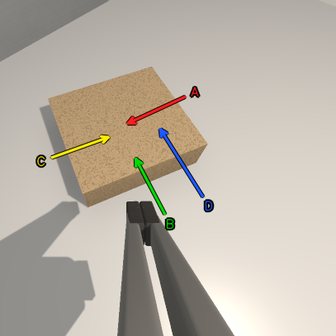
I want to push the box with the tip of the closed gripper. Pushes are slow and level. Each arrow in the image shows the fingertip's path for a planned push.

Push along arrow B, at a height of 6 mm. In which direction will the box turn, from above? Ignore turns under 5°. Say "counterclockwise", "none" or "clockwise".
none
